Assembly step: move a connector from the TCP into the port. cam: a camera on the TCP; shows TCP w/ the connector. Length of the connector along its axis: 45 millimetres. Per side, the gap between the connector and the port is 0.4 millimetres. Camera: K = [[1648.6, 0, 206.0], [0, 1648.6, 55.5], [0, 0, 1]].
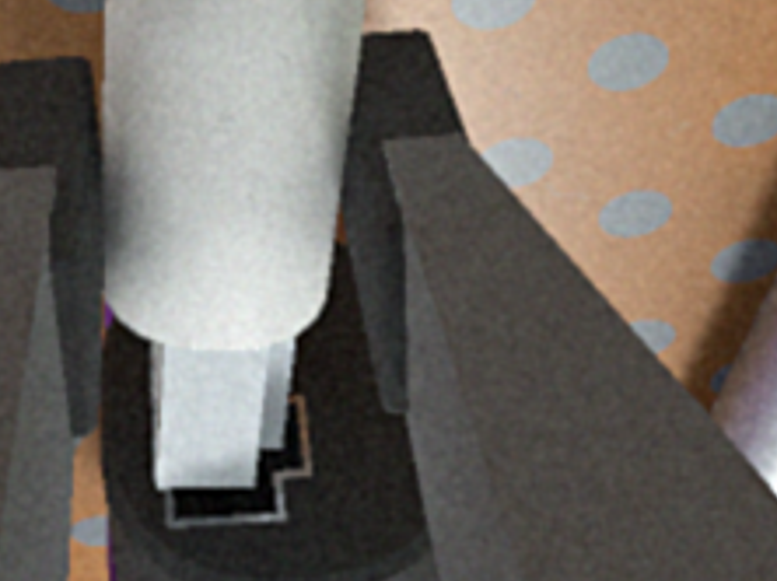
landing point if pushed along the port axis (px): (201, 441)
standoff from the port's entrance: 3 mm
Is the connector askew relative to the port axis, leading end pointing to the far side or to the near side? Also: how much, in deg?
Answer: near side, 8.0 degrees
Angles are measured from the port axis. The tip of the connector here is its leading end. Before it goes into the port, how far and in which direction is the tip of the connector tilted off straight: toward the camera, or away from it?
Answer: 8.0° toward the camera
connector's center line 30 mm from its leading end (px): (226, 91)
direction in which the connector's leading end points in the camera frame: [-0.05, 0.80, 0.60]
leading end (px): (200, 422)
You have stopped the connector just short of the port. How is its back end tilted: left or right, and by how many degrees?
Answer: Right, 5.2°
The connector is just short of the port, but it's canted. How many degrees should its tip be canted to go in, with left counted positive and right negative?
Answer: -5.2°
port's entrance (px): (220, 440)
